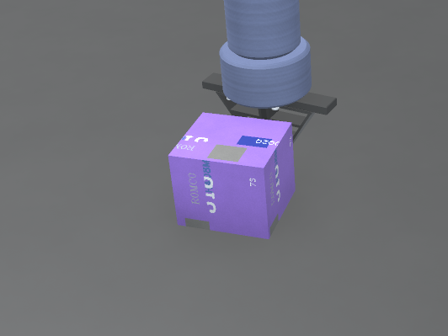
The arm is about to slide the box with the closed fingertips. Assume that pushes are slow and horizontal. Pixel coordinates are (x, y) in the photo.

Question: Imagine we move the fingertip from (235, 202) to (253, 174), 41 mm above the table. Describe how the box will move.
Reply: It slides, and turns counterclockwise by about 10° (seen from above).
